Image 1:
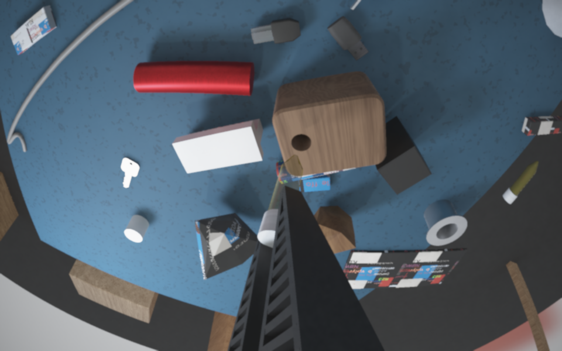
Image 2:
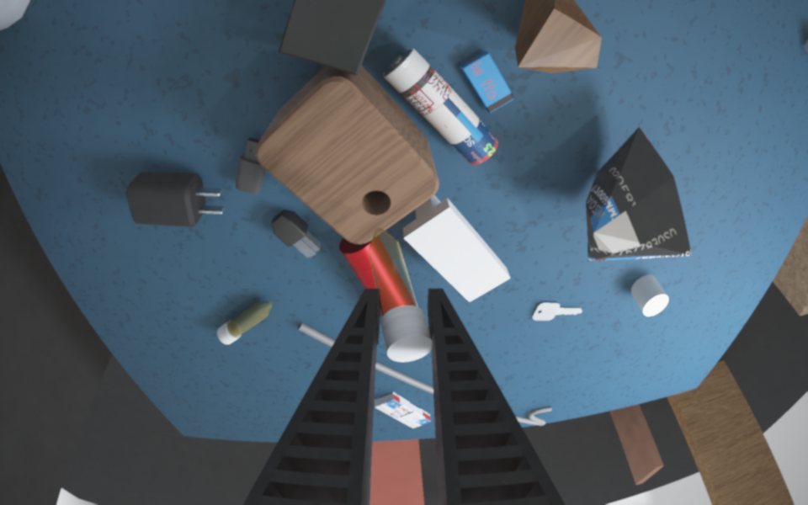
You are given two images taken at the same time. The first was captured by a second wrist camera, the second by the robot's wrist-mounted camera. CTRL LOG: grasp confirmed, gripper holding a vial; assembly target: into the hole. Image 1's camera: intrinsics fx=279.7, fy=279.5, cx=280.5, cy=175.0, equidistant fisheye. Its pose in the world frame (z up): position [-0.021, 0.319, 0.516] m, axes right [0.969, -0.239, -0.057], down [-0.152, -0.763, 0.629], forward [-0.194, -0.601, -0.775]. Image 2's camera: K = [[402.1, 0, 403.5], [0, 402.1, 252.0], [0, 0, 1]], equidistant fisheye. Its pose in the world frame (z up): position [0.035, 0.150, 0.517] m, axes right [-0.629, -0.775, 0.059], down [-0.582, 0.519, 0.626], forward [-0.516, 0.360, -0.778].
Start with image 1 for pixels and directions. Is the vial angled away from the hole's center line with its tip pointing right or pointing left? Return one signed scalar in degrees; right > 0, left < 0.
9

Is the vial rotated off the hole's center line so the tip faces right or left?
Right

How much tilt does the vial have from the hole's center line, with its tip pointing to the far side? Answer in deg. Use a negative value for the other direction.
-6
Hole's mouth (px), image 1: (301, 142)
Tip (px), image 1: (295, 156)
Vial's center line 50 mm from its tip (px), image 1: (279, 218)
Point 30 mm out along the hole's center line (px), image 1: (301, 169)
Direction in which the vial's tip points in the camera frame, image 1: [0.20, -0.69, 0.69]
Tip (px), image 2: (379, 230)
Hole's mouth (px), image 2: (376, 203)
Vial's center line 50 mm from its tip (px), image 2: (402, 319)
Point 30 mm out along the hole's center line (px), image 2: (376, 240)
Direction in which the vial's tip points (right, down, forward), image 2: [-0.21, -0.68, 0.70]
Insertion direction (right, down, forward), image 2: [-0.06, -0.63, 0.78]
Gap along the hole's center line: 17.7 mm
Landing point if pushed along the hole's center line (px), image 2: (378, 209)
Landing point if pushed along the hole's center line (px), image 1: (295, 141)
